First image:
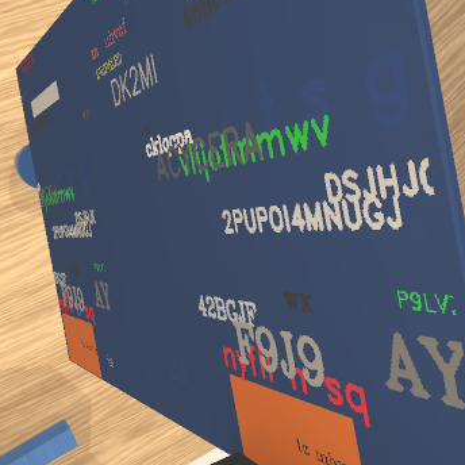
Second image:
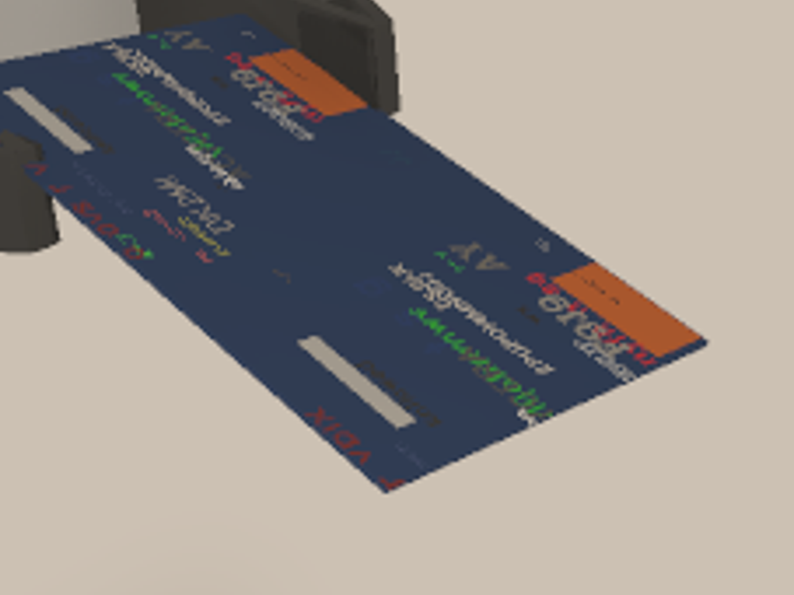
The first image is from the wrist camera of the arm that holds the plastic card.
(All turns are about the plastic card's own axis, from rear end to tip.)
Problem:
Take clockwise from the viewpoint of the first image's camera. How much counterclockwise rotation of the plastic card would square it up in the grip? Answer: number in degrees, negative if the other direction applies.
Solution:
-9.7
